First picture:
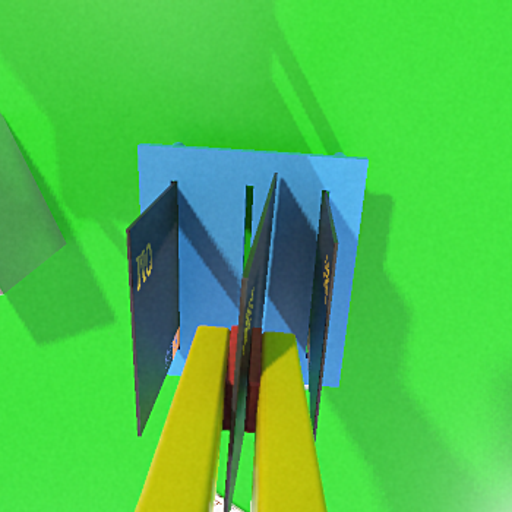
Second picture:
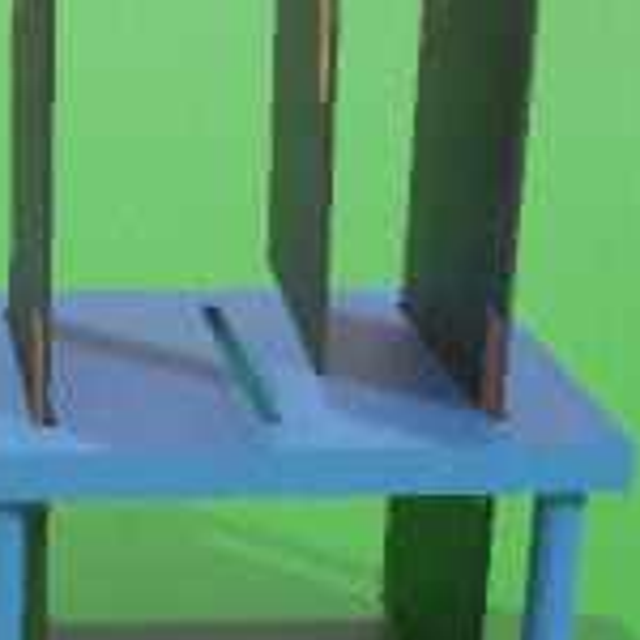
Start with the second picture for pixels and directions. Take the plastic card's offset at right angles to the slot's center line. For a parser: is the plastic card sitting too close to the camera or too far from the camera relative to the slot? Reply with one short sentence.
It is too far from the camera.
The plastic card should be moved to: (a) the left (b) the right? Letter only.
a
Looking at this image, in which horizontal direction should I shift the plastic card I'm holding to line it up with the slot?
To the left.
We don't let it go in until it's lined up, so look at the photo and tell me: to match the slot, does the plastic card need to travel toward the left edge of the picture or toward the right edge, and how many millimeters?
Toward the left edge, 6 mm
